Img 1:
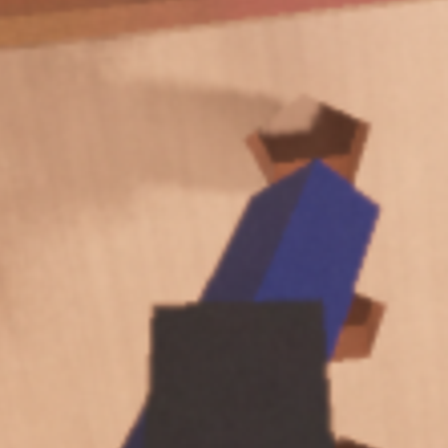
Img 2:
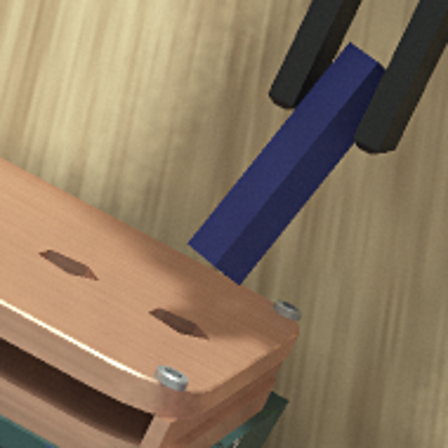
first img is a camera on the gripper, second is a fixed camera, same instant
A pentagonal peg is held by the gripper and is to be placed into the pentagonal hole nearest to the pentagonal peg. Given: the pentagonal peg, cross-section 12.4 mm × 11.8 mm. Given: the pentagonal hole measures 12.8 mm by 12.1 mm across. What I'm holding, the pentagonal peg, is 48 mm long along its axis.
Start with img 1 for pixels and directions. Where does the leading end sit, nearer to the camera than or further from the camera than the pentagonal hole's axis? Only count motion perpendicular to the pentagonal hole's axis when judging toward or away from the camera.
nearer
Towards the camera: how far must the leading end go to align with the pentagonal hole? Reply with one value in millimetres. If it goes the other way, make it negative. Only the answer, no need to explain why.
-1
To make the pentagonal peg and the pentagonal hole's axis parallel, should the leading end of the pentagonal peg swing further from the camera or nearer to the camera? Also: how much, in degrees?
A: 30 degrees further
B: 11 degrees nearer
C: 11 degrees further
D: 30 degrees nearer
B
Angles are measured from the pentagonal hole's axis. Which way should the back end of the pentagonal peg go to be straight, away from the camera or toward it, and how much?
Away from the camera, 11 degrees.
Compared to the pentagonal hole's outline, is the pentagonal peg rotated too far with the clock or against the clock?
with
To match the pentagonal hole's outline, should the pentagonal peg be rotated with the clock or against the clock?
against
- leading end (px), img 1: (315, 220)
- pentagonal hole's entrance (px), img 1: (309, 149)
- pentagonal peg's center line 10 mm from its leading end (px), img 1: (294, 272)
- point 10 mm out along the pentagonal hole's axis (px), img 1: (314, 209)
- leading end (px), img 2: (212, 264)
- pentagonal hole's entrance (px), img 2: (178, 323)
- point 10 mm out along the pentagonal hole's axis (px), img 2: (201, 275)
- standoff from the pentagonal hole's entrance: 13 mm
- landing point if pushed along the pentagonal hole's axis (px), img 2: (183, 325)
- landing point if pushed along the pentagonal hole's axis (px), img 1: (308, 141)
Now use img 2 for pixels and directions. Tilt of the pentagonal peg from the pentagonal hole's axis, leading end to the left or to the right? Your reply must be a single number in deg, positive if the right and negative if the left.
-13
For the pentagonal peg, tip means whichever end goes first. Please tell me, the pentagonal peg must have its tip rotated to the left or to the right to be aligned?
To the right.
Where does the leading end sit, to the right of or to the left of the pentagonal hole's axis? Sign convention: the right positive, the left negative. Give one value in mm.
+1
